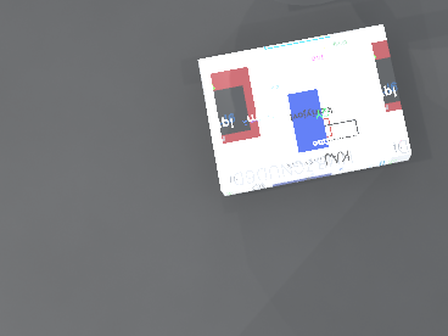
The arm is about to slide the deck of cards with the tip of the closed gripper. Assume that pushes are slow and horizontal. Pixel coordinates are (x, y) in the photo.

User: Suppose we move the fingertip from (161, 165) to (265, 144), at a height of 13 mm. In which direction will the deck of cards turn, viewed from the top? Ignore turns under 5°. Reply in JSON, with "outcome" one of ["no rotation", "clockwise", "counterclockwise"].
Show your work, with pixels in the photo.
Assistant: In the photo, it goes mostly right.
The center of mass is at (304, 110).
The push's line passes below the center of mass.
Pushing right, below the center of mass, turns it counterclockwise.
Answer: {"outcome": "counterclockwise"}
